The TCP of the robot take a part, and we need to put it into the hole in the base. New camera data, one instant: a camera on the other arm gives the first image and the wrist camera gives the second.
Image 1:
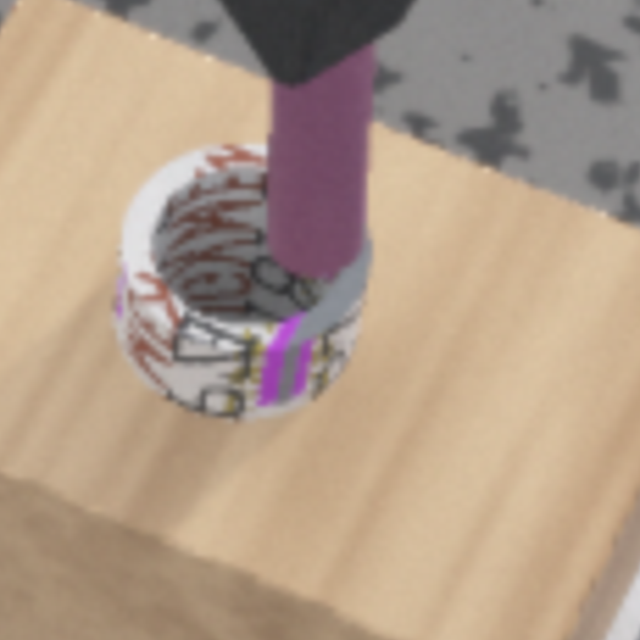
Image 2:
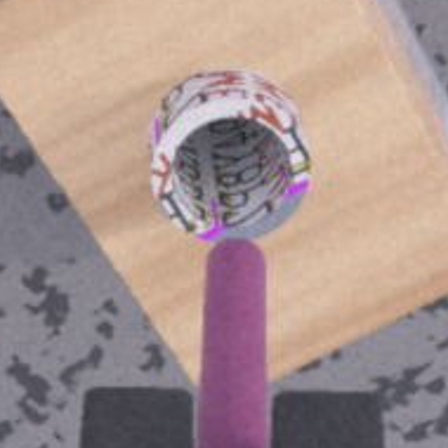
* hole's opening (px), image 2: (231,172)
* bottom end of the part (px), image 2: (235,265)
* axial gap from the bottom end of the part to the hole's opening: 8.2 mm
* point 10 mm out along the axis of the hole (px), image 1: (261,150)
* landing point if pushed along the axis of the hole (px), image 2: (229,226)
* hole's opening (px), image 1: (246,246)
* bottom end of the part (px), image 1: (315,236)
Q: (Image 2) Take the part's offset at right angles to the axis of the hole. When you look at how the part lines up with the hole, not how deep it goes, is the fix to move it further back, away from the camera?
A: No
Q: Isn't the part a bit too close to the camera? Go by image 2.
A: No
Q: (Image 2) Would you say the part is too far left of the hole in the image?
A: Yes
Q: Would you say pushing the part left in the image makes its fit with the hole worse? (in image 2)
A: Yes
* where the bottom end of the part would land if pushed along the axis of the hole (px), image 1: (302,312)
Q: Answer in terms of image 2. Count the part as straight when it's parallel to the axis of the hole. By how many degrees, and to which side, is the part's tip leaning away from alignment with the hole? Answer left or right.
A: 4 degrees, right
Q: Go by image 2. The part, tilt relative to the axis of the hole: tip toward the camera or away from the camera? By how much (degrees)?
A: away, 2°
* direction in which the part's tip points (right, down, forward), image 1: [0.09, 0.38, 0.92]
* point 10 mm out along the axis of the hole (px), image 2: (238,218)
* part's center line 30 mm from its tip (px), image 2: (232,425)
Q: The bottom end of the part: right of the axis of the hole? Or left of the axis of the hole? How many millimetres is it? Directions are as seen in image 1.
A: right, 4.2 mm
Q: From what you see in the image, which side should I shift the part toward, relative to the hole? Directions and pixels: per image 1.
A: The left
